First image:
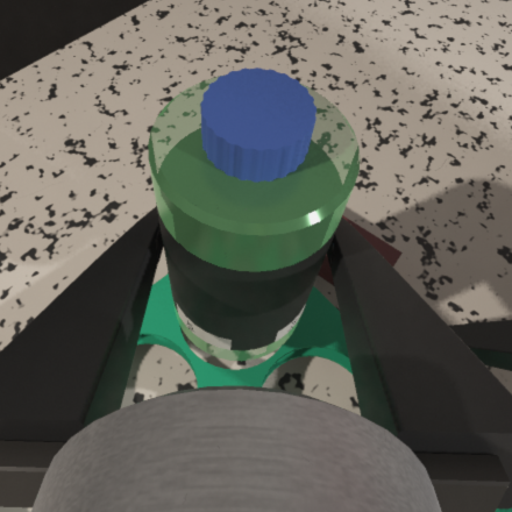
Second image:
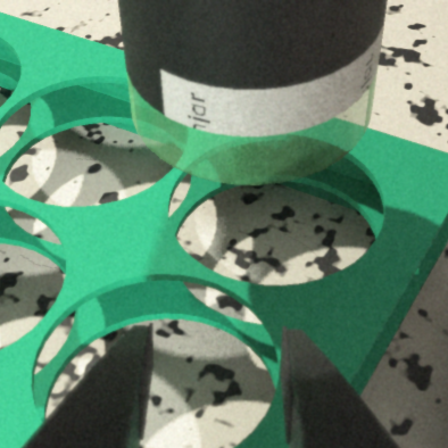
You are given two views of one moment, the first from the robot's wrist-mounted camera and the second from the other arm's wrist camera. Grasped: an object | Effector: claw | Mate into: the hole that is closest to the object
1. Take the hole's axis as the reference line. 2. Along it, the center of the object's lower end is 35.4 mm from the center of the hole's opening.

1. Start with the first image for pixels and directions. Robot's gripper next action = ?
Shift the object 1.4 mm left and 7.1 mm farther from the camera. Then slide it straight in.

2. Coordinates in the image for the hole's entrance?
[234, 312]

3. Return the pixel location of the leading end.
[238, 298]

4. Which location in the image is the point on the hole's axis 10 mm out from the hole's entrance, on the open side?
[235, 304]

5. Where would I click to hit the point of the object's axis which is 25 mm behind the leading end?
[240, 273]

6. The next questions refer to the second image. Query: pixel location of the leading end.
[251, 107]

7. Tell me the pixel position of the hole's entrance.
[275, 203]

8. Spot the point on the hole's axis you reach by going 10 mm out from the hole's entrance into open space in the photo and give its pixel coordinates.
[276, 176]

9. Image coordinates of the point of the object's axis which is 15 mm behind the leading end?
[251, 54]

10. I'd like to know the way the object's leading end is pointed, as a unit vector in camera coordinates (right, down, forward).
[0.03, 0.61, 0.79]

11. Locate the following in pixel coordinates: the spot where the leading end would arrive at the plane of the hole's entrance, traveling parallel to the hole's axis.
[252, 213]

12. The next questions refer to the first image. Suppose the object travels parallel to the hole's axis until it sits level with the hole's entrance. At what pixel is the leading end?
[237, 325]
